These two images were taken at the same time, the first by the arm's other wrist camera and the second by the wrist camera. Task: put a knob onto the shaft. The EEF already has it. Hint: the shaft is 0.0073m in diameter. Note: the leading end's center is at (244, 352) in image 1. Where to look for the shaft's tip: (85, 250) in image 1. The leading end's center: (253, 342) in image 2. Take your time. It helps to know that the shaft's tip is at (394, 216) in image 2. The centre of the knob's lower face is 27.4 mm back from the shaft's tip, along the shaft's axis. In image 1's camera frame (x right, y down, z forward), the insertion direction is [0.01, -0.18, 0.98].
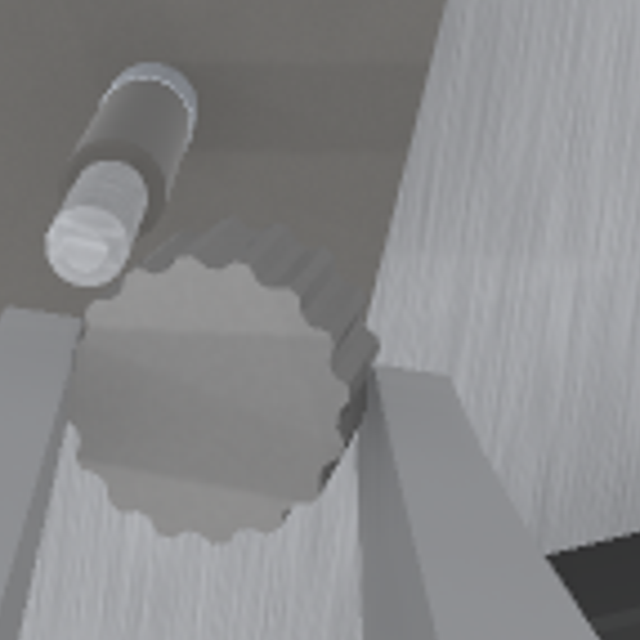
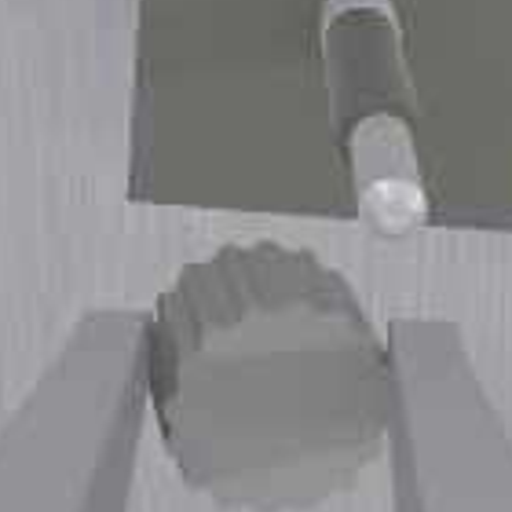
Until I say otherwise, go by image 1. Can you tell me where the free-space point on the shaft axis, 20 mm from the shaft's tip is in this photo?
(57, 310)

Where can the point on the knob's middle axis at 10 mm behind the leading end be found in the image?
(214, 388)

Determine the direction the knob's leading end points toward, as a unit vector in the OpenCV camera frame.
[0.19, -0.16, 0.97]

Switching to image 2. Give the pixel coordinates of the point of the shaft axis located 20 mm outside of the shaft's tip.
(409, 296)

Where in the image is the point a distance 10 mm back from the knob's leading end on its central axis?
(274, 393)

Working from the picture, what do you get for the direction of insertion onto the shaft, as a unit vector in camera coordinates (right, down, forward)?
[-0.04, -0.35, 0.94]

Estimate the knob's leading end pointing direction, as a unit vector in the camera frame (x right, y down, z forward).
[-0.22, -0.34, 0.92]

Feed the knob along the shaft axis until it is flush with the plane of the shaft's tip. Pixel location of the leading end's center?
(253, 225)

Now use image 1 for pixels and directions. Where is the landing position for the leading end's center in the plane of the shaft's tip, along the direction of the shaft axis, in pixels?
(256, 263)

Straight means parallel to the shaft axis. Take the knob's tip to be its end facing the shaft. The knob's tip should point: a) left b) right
a

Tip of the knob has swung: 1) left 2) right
2
